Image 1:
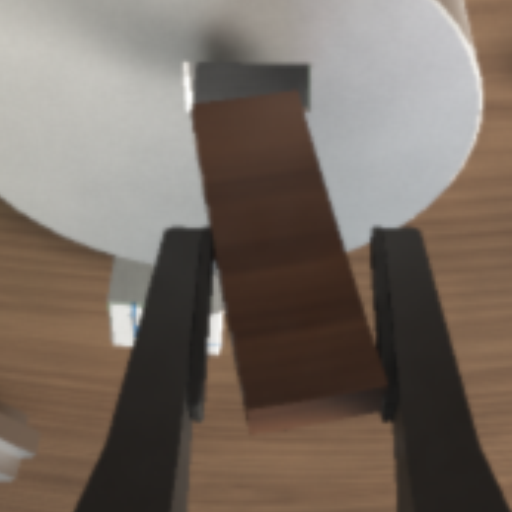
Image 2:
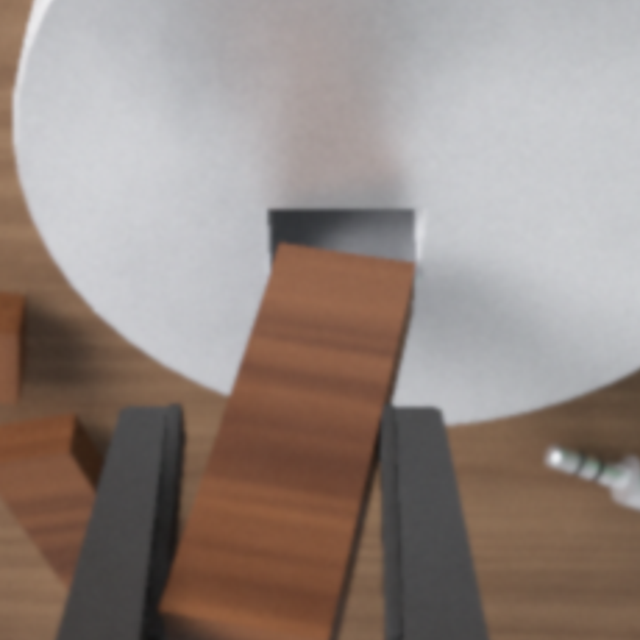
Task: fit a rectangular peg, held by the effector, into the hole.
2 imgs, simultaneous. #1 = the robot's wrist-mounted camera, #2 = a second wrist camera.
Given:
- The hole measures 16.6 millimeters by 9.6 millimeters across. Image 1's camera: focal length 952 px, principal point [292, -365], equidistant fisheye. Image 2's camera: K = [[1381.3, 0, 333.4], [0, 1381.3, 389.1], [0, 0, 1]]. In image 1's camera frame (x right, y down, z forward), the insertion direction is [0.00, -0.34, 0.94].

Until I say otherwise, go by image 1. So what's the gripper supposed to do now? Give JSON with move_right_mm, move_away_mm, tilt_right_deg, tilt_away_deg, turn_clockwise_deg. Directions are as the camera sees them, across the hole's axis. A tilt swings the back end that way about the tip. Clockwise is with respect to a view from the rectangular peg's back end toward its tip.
{"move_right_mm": 0.3, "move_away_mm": 0.0, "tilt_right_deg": -11, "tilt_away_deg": 0, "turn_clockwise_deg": 0}

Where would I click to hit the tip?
[245, 115]

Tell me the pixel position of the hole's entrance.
[248, 88]

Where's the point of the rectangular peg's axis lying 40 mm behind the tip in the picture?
[306, 367]

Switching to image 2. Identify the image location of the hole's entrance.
[344, 245]

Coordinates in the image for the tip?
[347, 278]

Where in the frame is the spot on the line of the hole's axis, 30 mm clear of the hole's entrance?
[346, 463]

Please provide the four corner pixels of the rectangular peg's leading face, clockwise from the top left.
[279, 243], [416, 262], [413, 312], [281, 293]

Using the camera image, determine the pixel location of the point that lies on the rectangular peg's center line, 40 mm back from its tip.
[260, 591]

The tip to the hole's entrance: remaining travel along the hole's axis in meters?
0.005 m

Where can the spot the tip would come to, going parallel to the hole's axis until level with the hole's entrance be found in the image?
[346, 244]

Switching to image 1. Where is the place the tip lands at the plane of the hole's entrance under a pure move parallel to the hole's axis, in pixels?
[246, 88]
